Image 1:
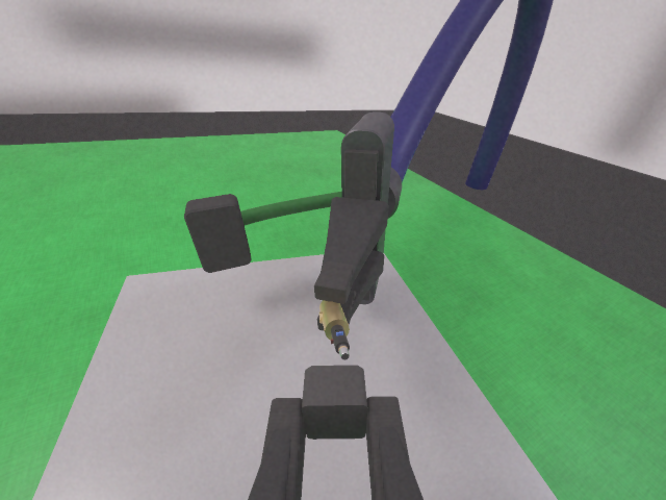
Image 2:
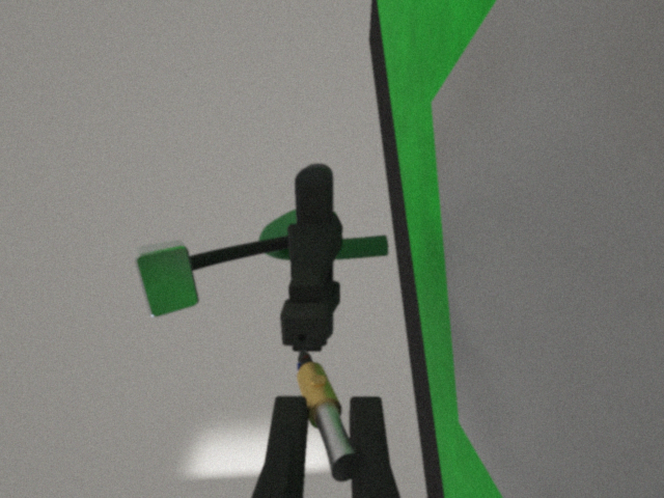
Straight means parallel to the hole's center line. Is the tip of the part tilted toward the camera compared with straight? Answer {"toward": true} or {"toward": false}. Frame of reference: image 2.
{"toward": false}

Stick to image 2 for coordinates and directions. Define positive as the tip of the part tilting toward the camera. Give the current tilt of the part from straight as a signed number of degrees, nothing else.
-13.0

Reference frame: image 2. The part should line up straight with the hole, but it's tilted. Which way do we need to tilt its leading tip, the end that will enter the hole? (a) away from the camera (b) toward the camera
b

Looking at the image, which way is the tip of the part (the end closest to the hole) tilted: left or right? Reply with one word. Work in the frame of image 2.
left

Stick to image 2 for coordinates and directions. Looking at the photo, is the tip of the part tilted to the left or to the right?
To the left.

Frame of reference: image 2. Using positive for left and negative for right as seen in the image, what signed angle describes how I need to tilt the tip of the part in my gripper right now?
-15.6°

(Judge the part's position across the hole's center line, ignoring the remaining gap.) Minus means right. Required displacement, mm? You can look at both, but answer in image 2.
1.2 mm

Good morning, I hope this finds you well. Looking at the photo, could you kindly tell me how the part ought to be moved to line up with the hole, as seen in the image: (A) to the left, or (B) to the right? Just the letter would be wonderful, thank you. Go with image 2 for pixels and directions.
A

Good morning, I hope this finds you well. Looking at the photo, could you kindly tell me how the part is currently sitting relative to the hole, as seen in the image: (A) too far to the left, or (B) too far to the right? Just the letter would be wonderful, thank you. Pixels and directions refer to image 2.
B
